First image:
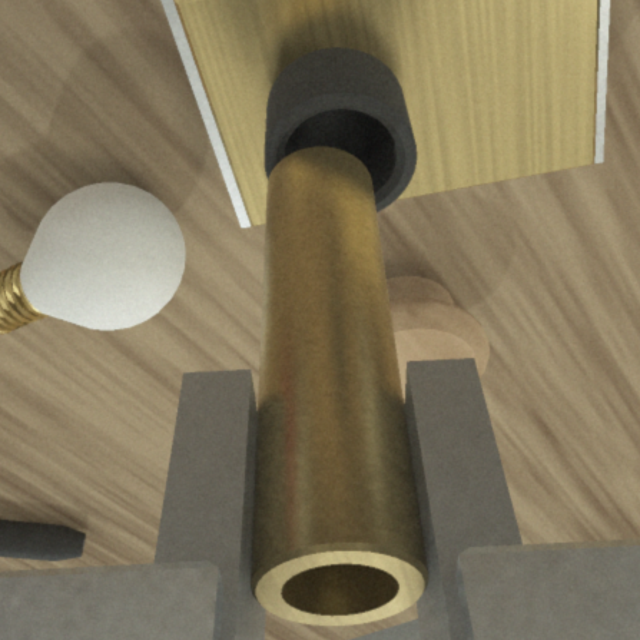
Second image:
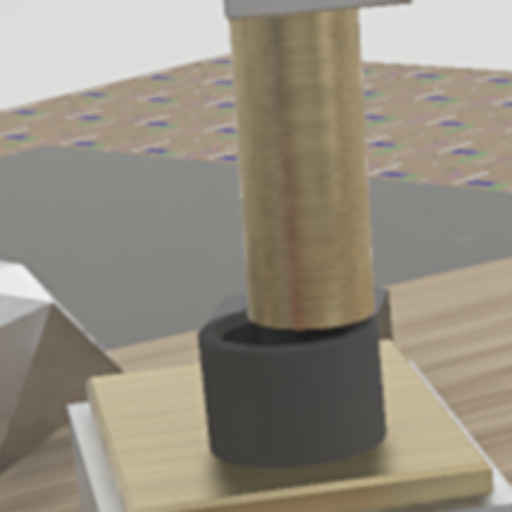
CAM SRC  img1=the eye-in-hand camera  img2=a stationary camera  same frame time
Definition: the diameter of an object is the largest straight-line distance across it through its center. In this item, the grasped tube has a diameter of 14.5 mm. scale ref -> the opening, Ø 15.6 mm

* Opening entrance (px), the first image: (340, 163)
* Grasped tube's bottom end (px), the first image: (319, 190)
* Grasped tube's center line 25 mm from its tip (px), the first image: (326, 328)
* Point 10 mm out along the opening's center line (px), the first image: (344, 207)
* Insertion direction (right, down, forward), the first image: [-0.03, -0.61, 0.79]
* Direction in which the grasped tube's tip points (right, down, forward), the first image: [-0.03, -0.64, 0.77]
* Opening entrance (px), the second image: (287, 324)
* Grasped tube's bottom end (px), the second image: (311, 312)
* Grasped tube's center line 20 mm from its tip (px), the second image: (301, 138)
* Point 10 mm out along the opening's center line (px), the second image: (279, 240)
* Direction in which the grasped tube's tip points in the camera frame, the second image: [0.04, 0.94, 0.34]
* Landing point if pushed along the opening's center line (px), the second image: (313, 329)
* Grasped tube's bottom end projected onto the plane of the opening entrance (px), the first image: (319, 182)
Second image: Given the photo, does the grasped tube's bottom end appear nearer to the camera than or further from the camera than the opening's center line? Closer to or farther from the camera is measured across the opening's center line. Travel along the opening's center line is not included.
Nearer
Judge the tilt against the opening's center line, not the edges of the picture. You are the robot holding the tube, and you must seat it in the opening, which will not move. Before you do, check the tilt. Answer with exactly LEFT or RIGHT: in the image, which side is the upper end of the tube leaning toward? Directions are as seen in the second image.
RIGHT
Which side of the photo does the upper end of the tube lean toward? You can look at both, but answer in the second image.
The right.
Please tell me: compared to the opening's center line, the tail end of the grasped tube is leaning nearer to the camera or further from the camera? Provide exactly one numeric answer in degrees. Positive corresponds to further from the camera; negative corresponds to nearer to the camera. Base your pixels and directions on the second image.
0
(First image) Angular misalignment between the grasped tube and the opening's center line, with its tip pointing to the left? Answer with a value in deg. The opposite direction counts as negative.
0
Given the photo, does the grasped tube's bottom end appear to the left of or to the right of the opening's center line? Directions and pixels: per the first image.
Left
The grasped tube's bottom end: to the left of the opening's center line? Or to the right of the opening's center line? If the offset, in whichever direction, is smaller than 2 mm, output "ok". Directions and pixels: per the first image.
Left
